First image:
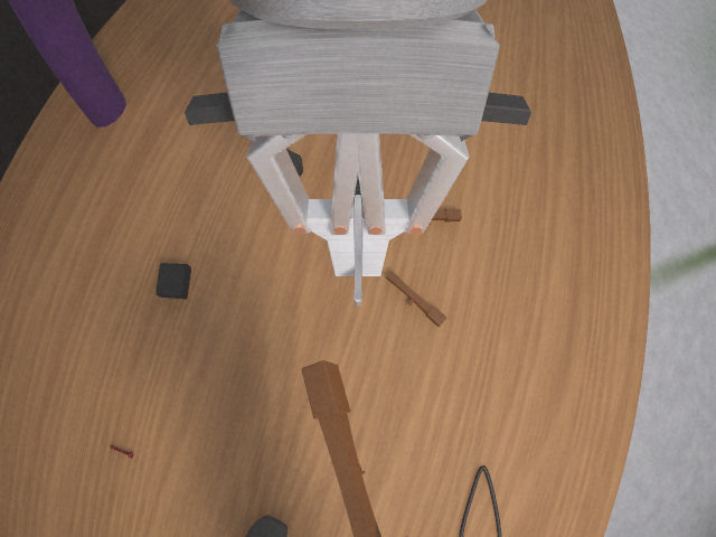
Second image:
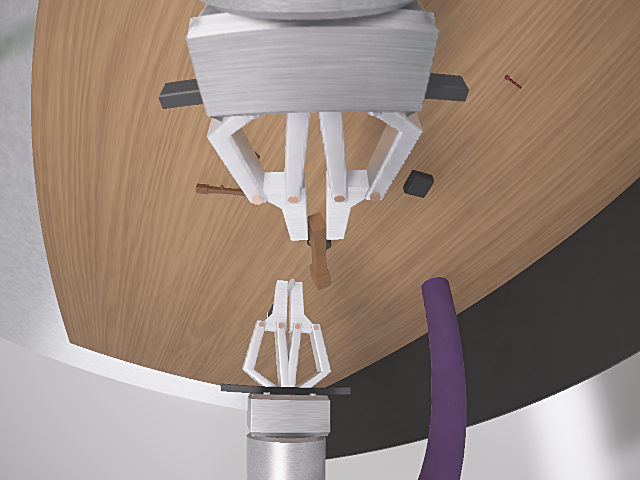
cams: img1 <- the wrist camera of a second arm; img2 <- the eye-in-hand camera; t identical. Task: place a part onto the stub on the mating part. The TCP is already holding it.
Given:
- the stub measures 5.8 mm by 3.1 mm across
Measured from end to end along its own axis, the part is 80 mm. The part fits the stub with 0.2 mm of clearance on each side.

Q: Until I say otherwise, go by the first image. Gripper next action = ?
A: Tilt the part's back end 16 deg left and 3 deg closer to the camera, pivoting on its leading end. Turn it 23 deg clockwise, as seen from its back end. Shift the part 0.014 m right and 0.006 m farther from the camera. Then slide it straight on.
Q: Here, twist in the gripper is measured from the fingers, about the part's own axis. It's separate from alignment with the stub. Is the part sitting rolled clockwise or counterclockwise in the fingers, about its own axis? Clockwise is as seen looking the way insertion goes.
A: counterclockwise
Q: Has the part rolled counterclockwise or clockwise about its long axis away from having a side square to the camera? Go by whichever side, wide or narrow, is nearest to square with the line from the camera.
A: counterclockwise
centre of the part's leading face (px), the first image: (319, 366)
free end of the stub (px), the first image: (358, 304)
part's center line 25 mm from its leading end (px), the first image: (336, 431)
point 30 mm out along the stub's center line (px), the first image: (358, 372)
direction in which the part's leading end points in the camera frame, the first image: [-0.27, -0.85, 0.45]
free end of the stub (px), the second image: (293, 281)
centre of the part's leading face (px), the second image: (320, 280)
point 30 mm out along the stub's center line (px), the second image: (300, 269)
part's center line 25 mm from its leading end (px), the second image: (319, 266)
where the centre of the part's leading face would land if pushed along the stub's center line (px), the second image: (311, 291)
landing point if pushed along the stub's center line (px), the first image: (323, 296)
